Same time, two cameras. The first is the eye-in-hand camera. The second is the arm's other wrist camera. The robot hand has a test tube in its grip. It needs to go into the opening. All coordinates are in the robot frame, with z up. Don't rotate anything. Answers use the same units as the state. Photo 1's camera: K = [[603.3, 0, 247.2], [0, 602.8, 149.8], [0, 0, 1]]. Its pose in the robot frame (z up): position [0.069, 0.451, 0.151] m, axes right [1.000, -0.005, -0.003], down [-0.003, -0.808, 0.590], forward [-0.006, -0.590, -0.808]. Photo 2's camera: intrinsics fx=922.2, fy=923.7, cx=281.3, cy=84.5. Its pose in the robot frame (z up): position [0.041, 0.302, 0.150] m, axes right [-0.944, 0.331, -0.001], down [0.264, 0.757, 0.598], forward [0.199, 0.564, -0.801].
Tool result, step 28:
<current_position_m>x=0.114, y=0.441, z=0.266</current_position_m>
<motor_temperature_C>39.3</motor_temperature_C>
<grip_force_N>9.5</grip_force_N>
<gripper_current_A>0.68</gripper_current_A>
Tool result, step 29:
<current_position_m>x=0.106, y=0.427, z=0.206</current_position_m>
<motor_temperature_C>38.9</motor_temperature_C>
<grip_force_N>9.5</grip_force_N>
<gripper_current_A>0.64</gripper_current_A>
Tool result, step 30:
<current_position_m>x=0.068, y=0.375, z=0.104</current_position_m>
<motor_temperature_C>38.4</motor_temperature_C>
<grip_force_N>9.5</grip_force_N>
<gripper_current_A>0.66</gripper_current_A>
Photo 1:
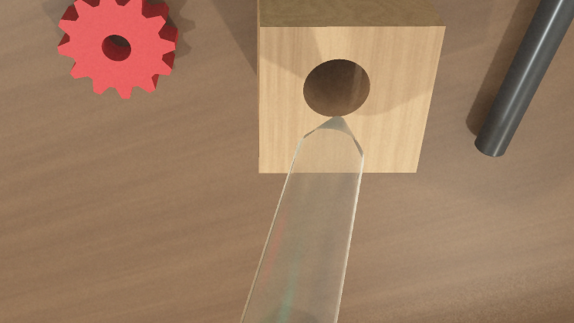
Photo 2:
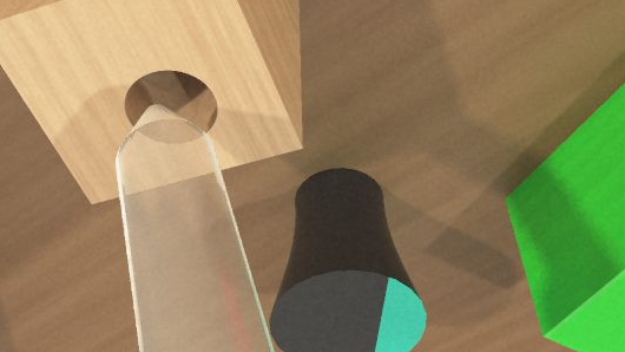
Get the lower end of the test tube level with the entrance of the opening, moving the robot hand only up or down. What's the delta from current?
x=0.000, y=0.000, z=-0.007
